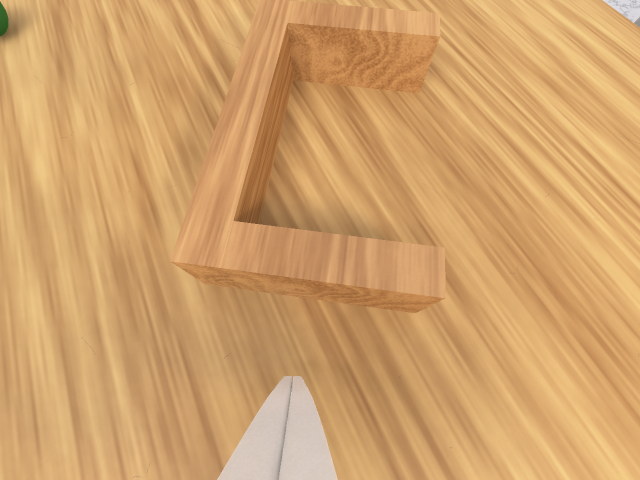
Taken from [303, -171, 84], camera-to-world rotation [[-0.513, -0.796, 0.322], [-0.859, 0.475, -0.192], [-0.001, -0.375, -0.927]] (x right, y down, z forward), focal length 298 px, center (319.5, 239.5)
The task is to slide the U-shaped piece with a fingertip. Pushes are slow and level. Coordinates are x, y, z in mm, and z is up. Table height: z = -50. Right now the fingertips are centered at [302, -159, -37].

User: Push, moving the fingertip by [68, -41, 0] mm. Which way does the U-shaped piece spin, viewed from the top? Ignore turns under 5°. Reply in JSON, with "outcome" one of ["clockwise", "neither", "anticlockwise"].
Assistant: {"outcome": "neither"}
